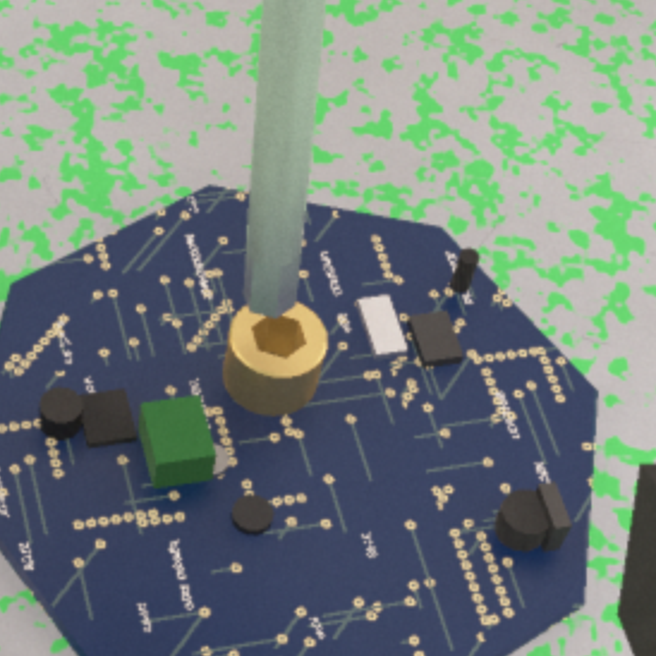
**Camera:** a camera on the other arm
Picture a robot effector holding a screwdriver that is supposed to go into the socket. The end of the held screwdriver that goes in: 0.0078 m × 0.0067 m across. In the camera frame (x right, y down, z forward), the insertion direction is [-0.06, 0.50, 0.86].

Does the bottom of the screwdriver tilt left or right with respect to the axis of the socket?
right
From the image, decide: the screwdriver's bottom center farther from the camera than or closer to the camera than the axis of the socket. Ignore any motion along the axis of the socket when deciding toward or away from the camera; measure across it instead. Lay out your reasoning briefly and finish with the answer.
Bottom at (269, 302), socket at (278, 335)
Gap along the axis ≈ 8.1 mm
Pushed straight in, it lands at (262, 336)
Its miss has a component of 4.6 px closer to the camera
Scale that way ≈ 5.47 px/mm
Offset = 4.6 / 5.47 = 0.8 mm
So: closer
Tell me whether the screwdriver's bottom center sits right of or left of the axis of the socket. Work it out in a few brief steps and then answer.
Bottom at (269, 302), socket at (278, 335)
Gap along the axis ≈ 8.1 mm
Pushed straight in, it lands at (262, 336)
Its miss has a component of 15.7 px left
Scale that way ≈ 6.85 px/mm
Offset = 15.7 / 6.85 = 2.3 mm
So: left
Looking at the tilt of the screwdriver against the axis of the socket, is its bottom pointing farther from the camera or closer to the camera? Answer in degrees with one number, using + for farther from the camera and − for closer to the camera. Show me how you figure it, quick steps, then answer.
Bottom at (269, 302)
30 mm back along its center line: (283, 128)
If it were straight, that would be at (297, 157)
The difference has a component of 28.3 px farther from the camera
At about 5.8 px/mm, that's 28.3 / 5.8 = 4.9 mm
Its top leans asin(4.9 / 30) = 9° that way, so its bottom points closer to the camera
So: -9
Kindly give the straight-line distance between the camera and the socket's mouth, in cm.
26.6 cm
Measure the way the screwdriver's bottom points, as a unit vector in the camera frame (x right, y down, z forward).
[-0.01, 0.64, 0.76]
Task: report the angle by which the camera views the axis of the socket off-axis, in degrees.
38
